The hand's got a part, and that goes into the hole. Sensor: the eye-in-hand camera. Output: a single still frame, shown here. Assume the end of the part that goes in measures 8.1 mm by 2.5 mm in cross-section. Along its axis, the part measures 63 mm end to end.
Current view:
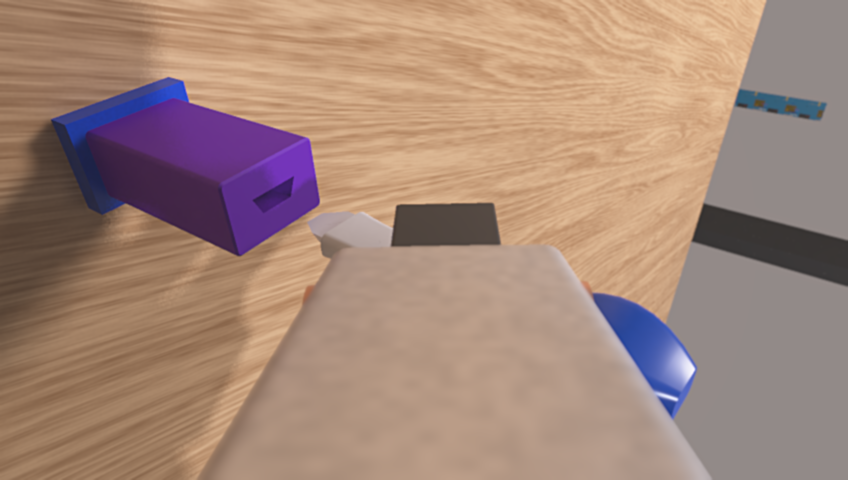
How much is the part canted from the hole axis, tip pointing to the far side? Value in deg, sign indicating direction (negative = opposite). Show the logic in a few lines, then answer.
Tip at (314, 220)
50 mm back along its center line: (582, 346)
If it were straight, that would be at (594, 328)
The difference has a component of 4.1 px to the near side
At about 1.75 px/mm, that's 4.1 / 1.75 = 2.3 mm
Its rear end leans asin(2.3 / 50) = 3° that way, so its tip points to the far side
Answer: 3
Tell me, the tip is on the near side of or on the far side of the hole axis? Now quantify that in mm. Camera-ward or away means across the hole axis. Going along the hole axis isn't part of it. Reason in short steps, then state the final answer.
Tip at (314, 220), hole at (275, 196)
Gap along the axis ≈ 7.1 mm
Pushed straight in, it lands at (285, 208)
Its miss has a component of 14.0 px to the far side
Scale that way ≈ 4.06 px/mm
Offset = 14.0 / 4.06 = 3.4 mm
Answer: Far side, 3.4 mm
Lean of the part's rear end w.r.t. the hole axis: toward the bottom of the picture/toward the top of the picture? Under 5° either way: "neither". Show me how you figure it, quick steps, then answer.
Tip at (314, 220)
50 mm back along its center line: (582, 346)
If it were straight, that would be at (594, 328)
The difference has a component of 20.5 px toward the bottom of the picture
At about 7.81 px/mm, that's 20.5 / 7.81 = 2.6 mm
Its rear end leans asin(2.6 / 50) = 3° that way, so its tip points toward the top of the picture
Answer: neither
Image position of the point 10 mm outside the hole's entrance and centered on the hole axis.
(318, 212)
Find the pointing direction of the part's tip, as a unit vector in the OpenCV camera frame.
[-0.77, -0.34, 0.54]
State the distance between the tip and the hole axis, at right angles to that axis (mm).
3.7 mm
